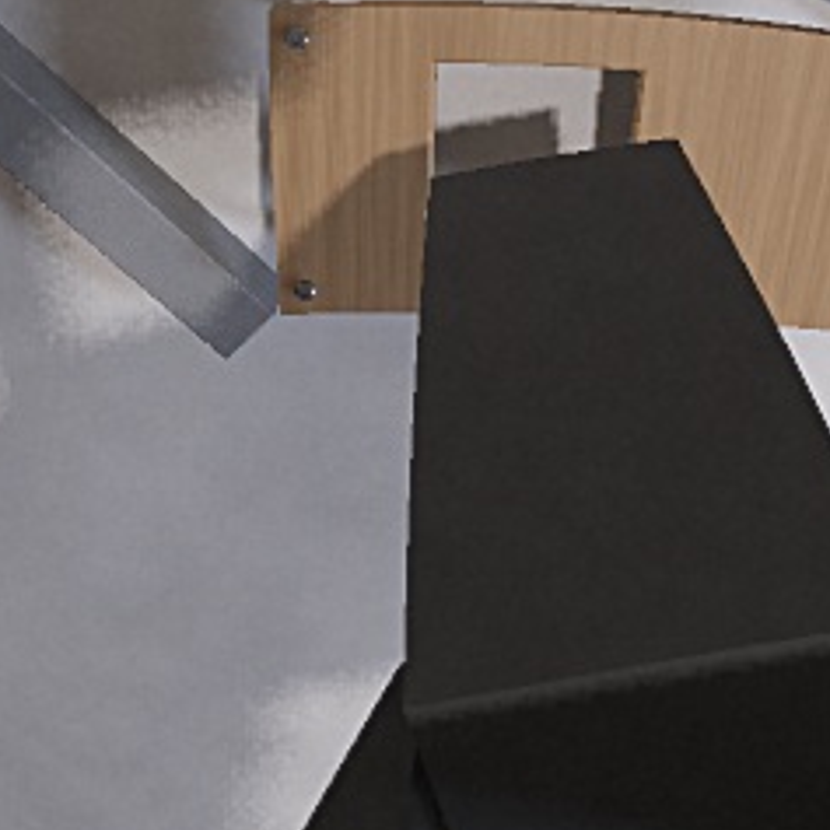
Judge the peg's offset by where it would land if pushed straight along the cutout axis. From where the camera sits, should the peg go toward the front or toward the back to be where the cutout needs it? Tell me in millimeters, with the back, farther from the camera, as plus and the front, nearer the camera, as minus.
-3.4 mm
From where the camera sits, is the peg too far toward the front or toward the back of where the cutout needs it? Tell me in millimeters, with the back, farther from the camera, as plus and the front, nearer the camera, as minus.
+3.4 mm
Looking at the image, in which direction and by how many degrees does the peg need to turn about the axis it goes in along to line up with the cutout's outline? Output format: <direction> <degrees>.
clockwise 12
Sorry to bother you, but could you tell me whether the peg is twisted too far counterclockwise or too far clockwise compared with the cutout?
Counterclockwise
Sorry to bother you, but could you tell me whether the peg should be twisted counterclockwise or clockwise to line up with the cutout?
Clockwise
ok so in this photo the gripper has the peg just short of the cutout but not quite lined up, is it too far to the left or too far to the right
too far to the right
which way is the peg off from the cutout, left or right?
right
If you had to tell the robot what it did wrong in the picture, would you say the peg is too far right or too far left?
I'd say it's too far right.
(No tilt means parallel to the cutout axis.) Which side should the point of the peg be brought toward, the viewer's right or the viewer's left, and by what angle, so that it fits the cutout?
The viewer's right, 3°
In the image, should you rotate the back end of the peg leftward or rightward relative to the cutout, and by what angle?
Leftward, 3°
